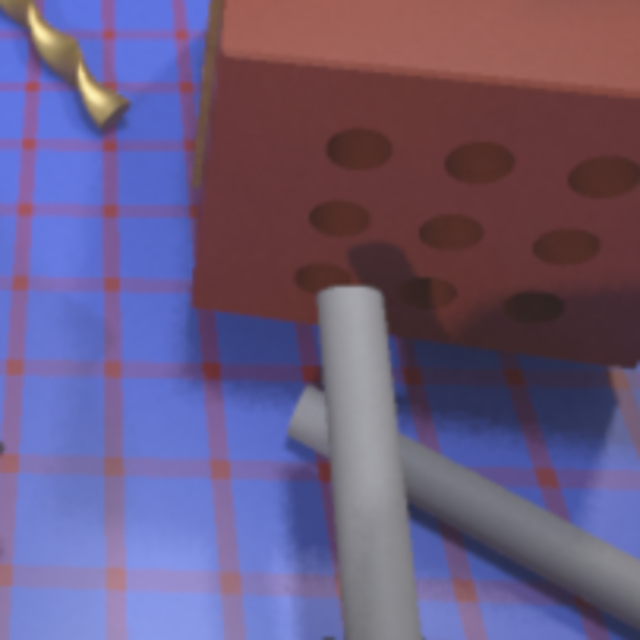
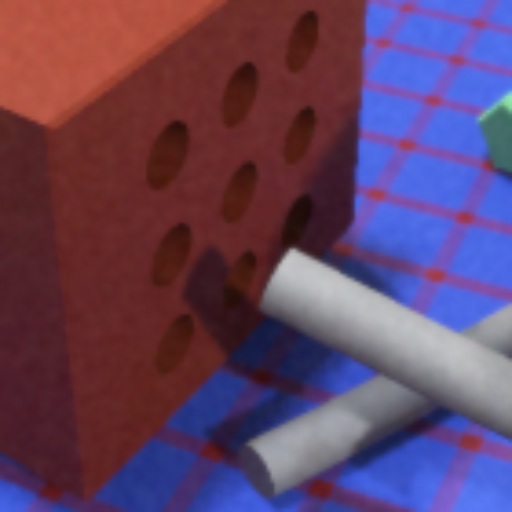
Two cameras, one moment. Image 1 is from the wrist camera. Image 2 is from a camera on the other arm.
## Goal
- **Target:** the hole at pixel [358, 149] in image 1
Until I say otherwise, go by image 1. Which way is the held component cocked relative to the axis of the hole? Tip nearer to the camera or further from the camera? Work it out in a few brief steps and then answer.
If it were straight, the held component would be seen about 56° from end-on
It's seen about 70° from end-on
Its rear end leans 70 - 56 = 14° further from the camera, so its tip points nearer to the camera
Answer: Nearer
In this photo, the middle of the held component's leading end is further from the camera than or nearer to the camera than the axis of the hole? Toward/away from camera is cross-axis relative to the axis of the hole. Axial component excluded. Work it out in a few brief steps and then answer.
Image 1: tip at (349, 297), hole at (358, 149)
Image 2: tip at (277, 279), hole at (168, 155)
Let g be the gap along the axis, d the offset away from image 1's camera, and s the offset to the right in image 1
s ≈ -2.1 mm
In image 1 it looks 19.3 mm out along the axis: 0.75 g + 0.66 d + 0.01 s = 19.3
In image 2 it looks 8.9 mm across the axis (down is positive): 0.59 d - 0.81 s = 8.9
Solving: g = 15.0 mm, d = 12.2 mm
Answer: Further
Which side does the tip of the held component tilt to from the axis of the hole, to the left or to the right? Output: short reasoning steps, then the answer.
Tip at (349, 297)
30 mm back along its center line: (374, 548)
If it were straight, that would be at (359, 528)
The difference has a component of 14.1 px to the right
At about 9.28 px/mm, that's 14.1 / 9.28 = 1.5 mm
Its rear end leans asin(1.5 / 30) = 3° that way, so its tip points to the left
Answer: Left
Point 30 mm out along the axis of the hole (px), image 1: (370, 349)
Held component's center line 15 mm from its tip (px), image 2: (389, 338)
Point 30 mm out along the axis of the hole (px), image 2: (395, 245)
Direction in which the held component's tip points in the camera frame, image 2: [-0.85, -0.42, 0.32]
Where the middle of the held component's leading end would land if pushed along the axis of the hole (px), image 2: (172, 235)
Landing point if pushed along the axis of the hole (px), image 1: (345, 206)
